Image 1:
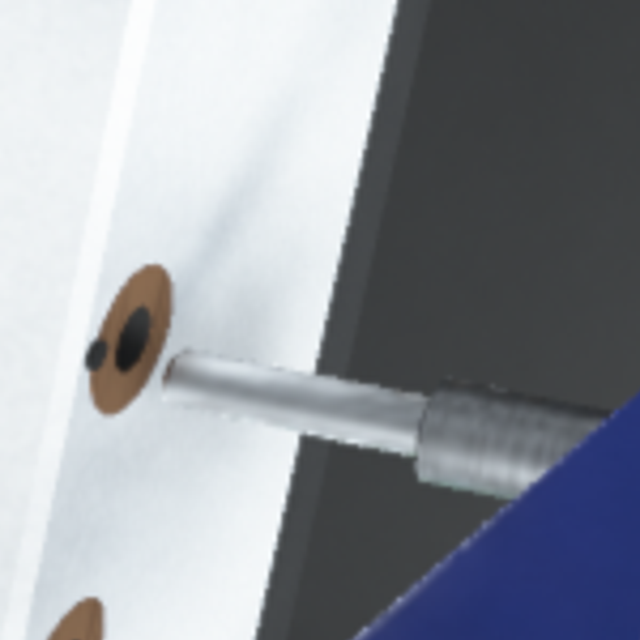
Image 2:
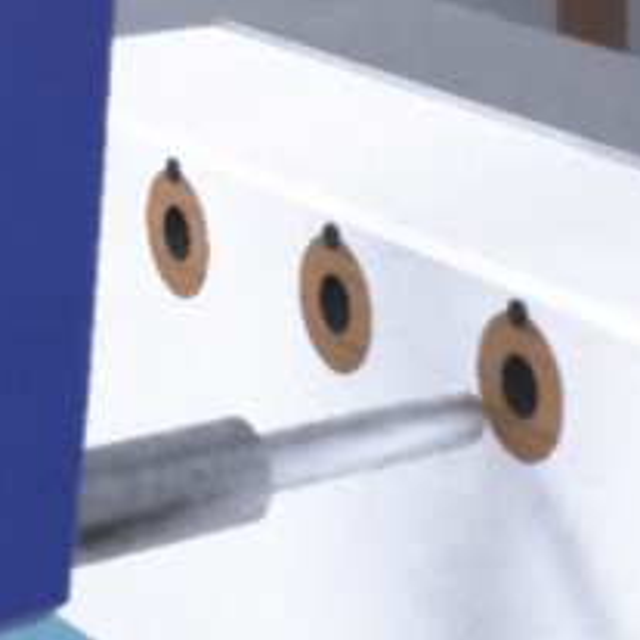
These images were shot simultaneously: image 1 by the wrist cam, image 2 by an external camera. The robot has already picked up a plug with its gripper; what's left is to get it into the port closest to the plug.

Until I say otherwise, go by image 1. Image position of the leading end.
(172, 375)
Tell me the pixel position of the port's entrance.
(133, 339)
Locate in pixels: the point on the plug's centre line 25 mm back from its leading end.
(536, 449)
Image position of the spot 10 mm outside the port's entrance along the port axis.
(281, 376)
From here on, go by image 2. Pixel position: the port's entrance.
(520, 387)
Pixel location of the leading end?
(472, 414)
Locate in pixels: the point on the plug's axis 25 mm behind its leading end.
(145, 492)
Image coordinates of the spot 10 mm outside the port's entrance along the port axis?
(391, 414)
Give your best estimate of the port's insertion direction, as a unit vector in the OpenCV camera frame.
[0.81, -0.15, 0.57]
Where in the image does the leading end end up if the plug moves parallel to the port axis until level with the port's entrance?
(499, 408)
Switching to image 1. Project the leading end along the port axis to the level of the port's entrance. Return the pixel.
(141, 368)
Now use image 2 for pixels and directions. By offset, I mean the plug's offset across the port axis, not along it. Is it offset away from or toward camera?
Away
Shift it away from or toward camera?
Toward
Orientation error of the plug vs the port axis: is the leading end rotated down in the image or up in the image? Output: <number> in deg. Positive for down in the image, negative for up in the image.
-1
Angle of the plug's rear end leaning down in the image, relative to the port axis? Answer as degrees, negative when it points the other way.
1
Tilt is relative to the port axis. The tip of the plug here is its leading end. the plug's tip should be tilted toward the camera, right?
yes
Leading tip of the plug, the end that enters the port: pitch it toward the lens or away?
Toward the lens
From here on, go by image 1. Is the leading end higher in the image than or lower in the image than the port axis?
lower
